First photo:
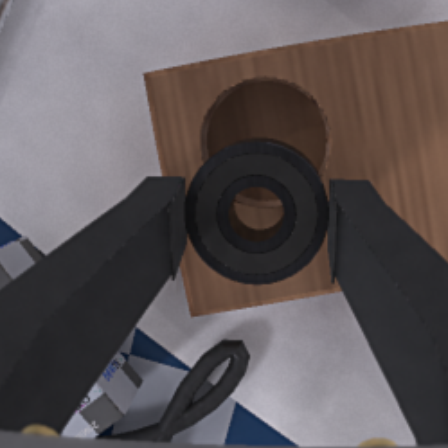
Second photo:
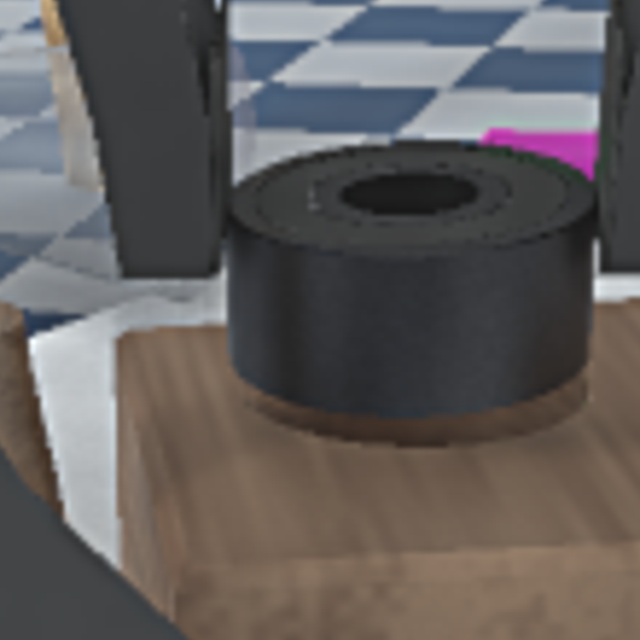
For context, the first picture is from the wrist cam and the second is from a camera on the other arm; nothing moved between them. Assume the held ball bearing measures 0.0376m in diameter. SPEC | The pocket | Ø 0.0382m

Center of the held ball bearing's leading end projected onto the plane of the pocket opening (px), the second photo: (403, 438)
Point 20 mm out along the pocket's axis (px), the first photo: (262, 144)
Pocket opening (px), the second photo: (413, 383)
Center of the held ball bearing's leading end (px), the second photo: (406, 348)
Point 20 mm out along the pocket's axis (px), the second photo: (419, 215)
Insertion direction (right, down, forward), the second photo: [0.08, 0.91, 0.42]
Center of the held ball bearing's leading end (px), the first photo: (259, 204)
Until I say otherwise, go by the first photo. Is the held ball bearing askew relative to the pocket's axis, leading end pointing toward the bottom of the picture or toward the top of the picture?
Up
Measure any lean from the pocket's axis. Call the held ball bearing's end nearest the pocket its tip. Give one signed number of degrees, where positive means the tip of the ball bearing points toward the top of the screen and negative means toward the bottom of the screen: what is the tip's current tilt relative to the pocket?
2
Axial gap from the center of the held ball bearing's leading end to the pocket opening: 10.4 mm
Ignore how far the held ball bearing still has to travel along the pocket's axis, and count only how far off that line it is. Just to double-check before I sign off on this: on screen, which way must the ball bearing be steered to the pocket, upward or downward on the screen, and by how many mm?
Upward, 17.0 mm
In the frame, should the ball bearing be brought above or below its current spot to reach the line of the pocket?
Above
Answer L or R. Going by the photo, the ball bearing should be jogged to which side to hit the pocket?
R
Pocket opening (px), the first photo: (265, 142)
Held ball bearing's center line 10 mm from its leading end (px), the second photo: (407, 259)
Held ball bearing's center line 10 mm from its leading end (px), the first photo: (257, 210)
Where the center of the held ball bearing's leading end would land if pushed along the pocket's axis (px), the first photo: (260, 200)
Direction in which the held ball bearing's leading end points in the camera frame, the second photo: [0.10, 0.89, 0.45]
